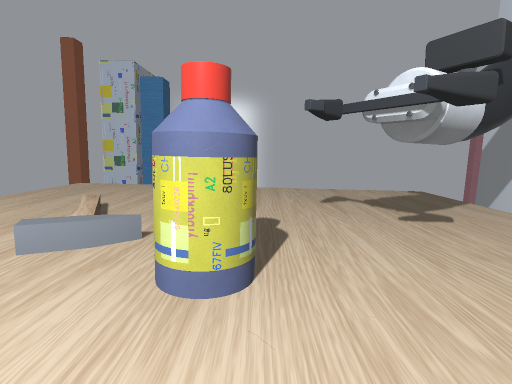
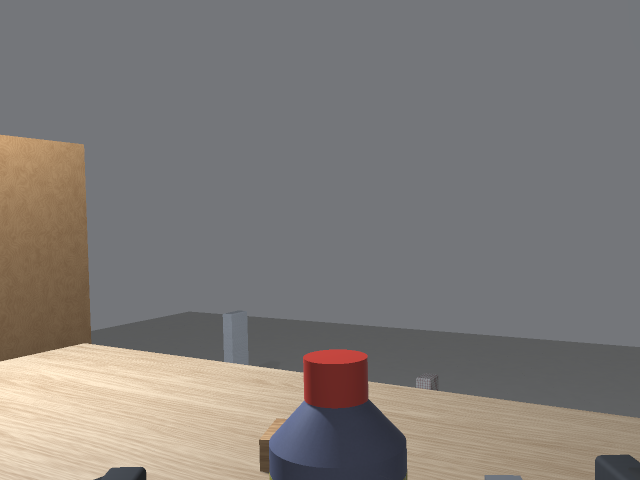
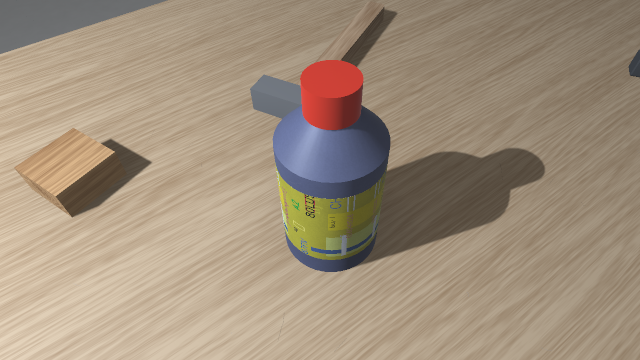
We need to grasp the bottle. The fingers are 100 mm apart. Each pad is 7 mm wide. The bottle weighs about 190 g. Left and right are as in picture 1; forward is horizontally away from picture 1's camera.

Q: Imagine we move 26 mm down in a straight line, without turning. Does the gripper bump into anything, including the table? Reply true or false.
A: false
